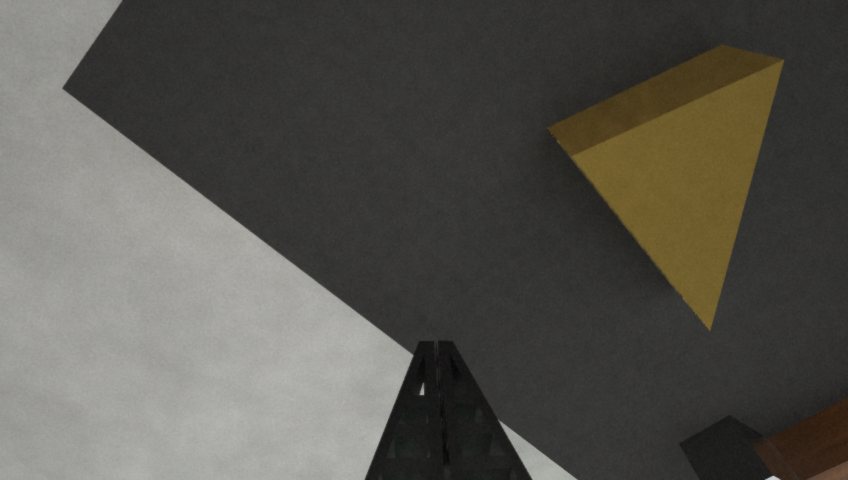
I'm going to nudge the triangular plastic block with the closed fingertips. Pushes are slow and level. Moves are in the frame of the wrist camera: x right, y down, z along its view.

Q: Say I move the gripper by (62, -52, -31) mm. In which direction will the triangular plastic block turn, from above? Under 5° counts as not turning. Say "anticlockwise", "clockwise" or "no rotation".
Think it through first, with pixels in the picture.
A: The push goes from (435, 355) to (661, 199).
In the picture, it goes mostly right.
The center of mass is at (666, 184). Projected to the push's height, it's at (673, 190).
The push's line passes through the center of mass.
Pushing right, through the center of mass, slides it with almost no turn.
Answer: no rotation
